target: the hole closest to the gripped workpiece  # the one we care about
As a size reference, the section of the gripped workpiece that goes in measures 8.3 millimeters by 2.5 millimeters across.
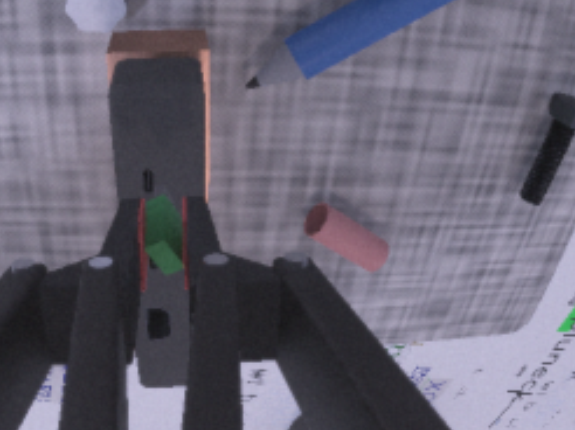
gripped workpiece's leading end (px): [165, 194]
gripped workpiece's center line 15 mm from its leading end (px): [165, 230]
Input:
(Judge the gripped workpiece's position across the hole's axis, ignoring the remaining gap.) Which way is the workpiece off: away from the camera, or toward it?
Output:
toward
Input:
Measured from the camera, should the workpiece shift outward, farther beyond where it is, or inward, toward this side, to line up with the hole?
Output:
Outward
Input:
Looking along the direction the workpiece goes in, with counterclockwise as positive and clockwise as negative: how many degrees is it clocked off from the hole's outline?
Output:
28°
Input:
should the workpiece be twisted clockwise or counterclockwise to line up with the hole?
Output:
clockwise
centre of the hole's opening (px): [148, 181]
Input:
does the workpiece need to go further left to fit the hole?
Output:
yes
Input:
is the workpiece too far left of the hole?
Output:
no
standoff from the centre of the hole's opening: 17.3 mm
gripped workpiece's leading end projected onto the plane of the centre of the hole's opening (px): [166, 162]
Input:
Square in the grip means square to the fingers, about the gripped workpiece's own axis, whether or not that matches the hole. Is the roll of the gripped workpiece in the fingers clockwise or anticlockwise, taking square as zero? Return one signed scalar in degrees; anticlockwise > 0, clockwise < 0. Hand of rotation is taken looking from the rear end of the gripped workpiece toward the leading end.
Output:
+28
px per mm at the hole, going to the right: 3.2
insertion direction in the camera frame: [-0.04, -0.57, 0.82]
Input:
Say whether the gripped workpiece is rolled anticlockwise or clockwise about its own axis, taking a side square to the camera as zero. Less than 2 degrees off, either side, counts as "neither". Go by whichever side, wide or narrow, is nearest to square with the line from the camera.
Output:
anticlockwise
